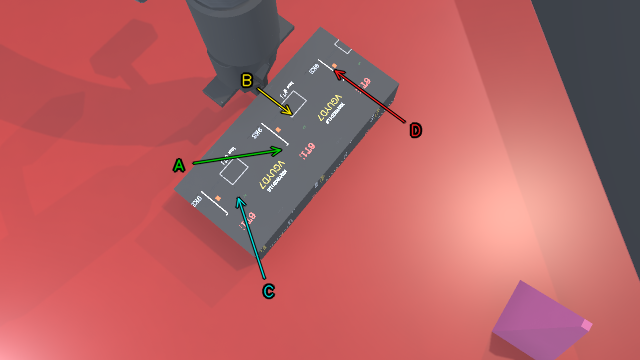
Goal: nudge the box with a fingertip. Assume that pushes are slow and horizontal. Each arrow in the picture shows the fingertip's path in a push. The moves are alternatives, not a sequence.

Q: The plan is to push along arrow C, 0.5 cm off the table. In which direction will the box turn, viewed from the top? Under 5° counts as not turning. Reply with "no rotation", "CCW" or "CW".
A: CW

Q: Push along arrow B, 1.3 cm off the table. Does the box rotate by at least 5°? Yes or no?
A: Yes
